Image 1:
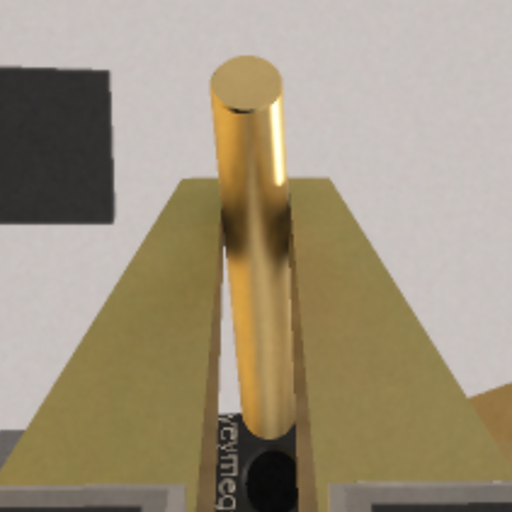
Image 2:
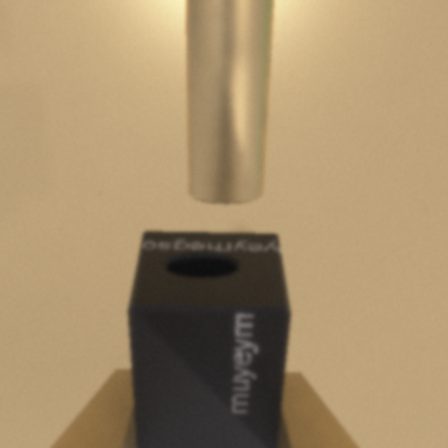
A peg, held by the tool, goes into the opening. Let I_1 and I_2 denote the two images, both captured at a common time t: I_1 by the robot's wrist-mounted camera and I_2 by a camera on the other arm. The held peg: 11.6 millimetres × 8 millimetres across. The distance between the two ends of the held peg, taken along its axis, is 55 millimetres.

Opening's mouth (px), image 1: [273, 479]
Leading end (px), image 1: [269, 408]
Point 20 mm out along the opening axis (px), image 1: [264, 390]
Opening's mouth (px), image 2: [201, 264]
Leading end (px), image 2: [225, 194]
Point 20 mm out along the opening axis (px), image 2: [202, 140]
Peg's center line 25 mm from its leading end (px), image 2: [229, 8]
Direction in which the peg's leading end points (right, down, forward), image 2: [0.00, 0.78, 0.63]
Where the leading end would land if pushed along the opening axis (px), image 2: [223, 265]
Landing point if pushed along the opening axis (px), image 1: [273, 459]
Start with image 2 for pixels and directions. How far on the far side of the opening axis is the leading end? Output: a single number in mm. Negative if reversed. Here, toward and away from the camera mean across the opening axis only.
0
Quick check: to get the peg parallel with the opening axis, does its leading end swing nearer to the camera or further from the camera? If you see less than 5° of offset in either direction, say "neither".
neither
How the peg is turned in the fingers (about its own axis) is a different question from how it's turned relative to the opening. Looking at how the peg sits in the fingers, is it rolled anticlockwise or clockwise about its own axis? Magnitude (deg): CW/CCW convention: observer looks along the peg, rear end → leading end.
Anticlockwise, 2°
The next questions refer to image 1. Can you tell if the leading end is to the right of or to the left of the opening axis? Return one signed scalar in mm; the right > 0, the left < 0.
0
